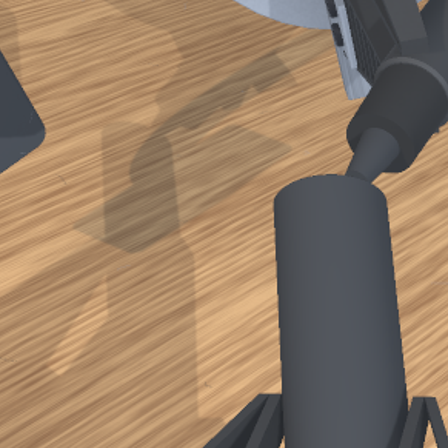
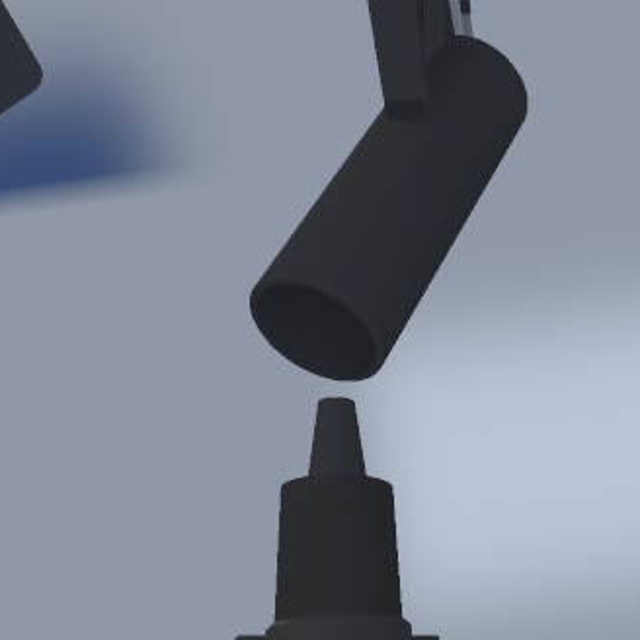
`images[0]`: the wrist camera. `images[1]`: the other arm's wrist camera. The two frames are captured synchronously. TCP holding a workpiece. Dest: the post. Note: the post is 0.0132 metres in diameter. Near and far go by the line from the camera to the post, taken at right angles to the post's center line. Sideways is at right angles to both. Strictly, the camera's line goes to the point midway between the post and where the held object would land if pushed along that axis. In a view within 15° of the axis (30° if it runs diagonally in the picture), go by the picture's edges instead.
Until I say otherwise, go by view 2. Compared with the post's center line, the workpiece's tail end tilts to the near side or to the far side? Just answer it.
Far side
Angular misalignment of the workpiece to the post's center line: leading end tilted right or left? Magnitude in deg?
25 deg left
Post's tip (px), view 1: (356, 180)
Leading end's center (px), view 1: (331, 203)
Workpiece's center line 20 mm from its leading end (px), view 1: (340, 323)
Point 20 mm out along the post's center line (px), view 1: (300, 264)
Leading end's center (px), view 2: (316, 332)
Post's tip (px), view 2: (336, 402)
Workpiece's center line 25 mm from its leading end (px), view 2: (402, 199)
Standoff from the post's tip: 8.6 mm
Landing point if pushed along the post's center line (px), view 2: (316, 404)
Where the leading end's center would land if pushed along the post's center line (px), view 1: (354, 169)
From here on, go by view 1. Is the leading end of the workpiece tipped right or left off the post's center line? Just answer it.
Left
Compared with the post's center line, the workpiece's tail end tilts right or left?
Right
